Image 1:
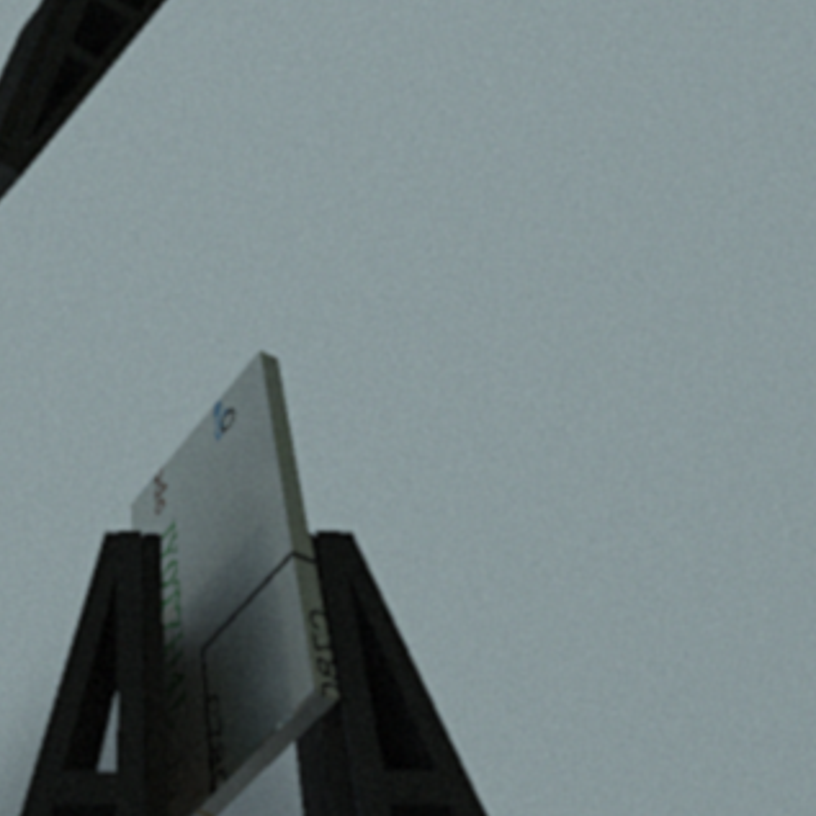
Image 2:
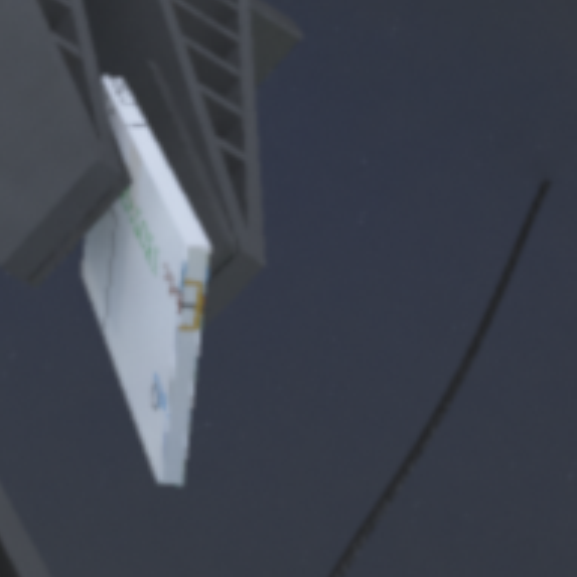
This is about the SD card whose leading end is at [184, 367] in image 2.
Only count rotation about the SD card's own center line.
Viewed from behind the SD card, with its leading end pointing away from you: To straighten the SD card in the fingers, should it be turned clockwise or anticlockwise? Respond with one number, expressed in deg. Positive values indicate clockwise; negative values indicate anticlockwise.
-31
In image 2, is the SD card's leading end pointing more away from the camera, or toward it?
toward
